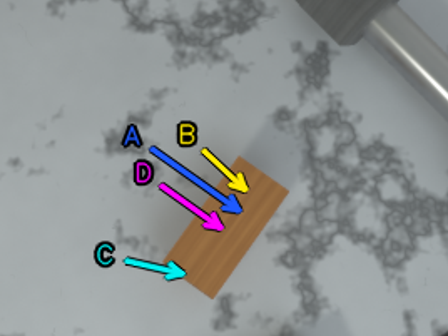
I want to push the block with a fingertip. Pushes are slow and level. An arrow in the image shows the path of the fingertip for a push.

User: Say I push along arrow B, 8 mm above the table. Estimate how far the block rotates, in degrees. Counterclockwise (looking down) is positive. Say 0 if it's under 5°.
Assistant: -30
